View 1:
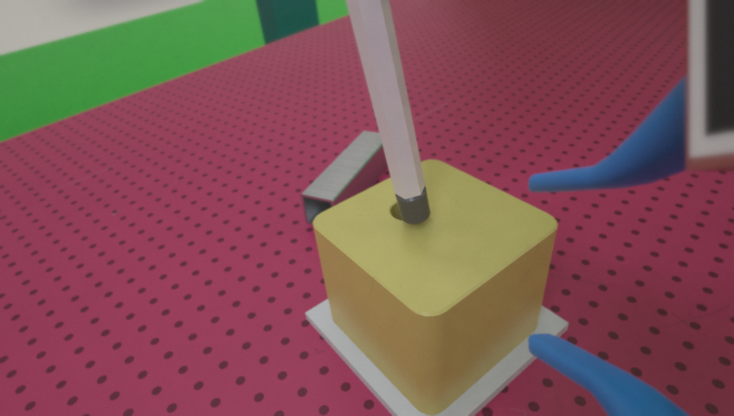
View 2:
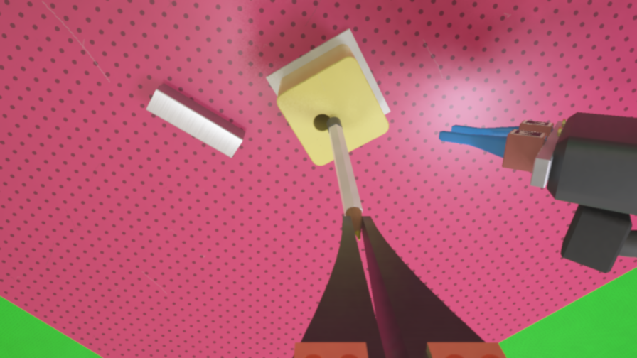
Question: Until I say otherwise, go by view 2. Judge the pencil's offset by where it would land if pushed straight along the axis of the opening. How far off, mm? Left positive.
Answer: -8.0 mm
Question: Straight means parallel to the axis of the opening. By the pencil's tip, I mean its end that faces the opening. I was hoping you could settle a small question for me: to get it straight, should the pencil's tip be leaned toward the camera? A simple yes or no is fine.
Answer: No
